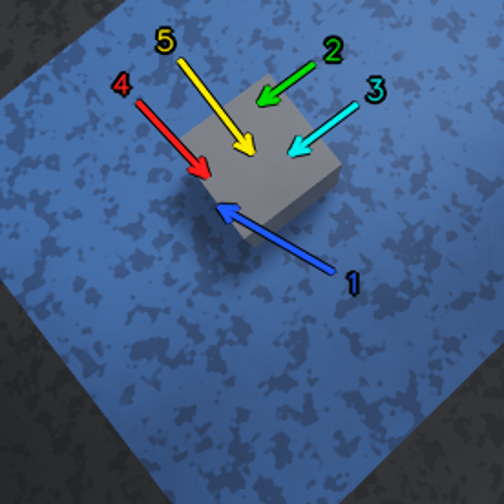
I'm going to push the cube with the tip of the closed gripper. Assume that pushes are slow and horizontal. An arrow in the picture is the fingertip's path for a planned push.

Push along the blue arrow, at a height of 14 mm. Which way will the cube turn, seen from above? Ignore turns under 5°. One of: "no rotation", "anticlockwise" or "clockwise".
clockwise
